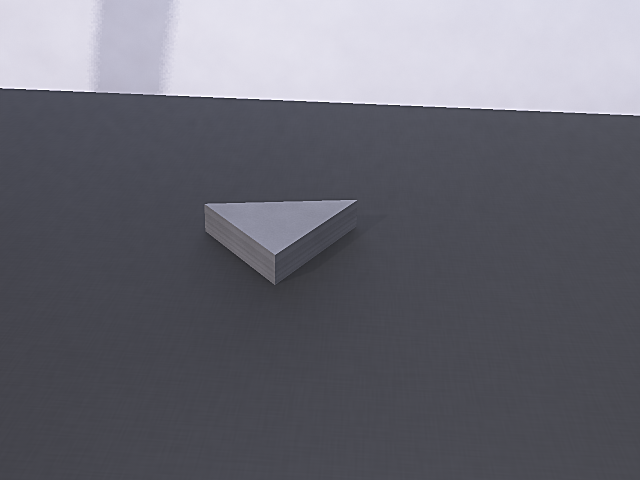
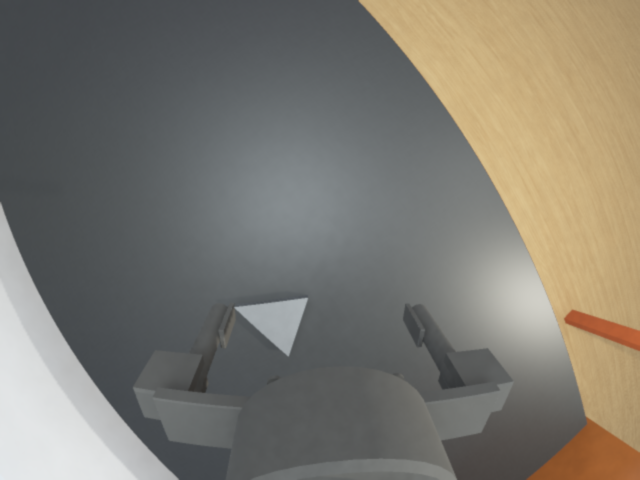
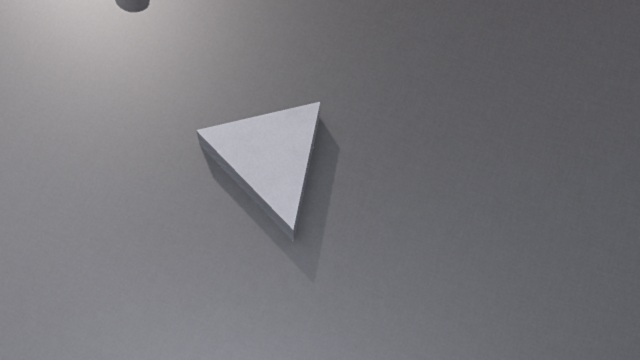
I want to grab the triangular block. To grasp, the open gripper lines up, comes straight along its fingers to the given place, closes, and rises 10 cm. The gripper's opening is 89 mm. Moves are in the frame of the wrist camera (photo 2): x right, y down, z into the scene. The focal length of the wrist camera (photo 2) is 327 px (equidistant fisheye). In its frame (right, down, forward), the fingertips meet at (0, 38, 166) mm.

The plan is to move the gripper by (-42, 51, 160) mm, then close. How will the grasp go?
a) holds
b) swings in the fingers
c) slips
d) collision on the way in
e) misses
c

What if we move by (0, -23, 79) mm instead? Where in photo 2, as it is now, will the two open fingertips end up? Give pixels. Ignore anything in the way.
(261, 258) and (378, 260)

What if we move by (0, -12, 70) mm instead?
(259, 273) and (380, 274)
